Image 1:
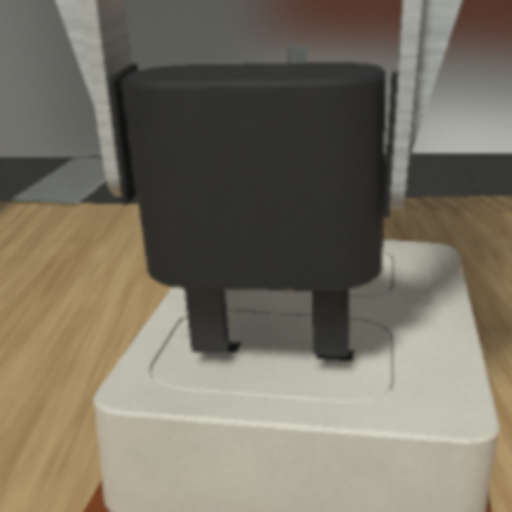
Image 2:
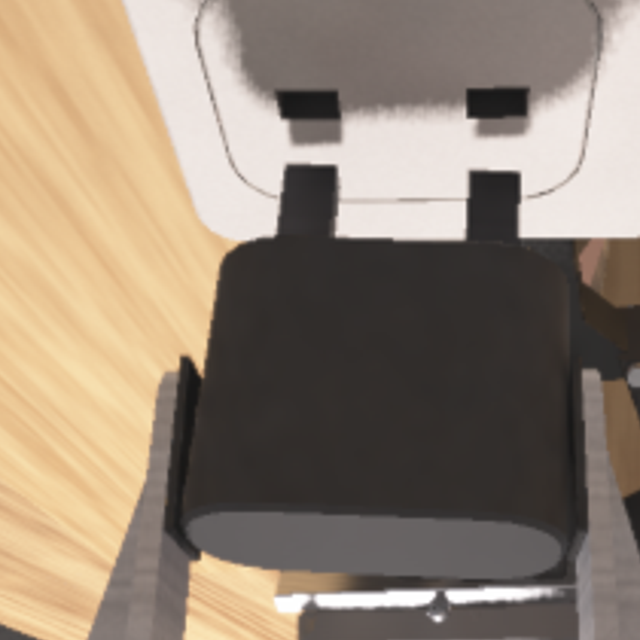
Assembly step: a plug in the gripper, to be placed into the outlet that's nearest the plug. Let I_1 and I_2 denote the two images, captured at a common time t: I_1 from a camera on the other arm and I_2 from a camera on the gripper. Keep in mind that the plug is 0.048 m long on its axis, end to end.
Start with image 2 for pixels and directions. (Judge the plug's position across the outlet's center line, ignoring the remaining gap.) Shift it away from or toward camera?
Toward
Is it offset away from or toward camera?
Away
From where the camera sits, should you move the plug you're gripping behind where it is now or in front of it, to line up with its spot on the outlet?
In front
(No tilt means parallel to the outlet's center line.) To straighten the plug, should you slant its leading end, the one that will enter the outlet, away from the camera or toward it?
away
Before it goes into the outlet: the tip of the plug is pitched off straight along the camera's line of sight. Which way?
Toward the lens
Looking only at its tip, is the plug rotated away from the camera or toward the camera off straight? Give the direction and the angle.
Toward the camera, 2°
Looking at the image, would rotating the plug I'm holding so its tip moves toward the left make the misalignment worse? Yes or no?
No
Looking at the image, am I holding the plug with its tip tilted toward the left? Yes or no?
No
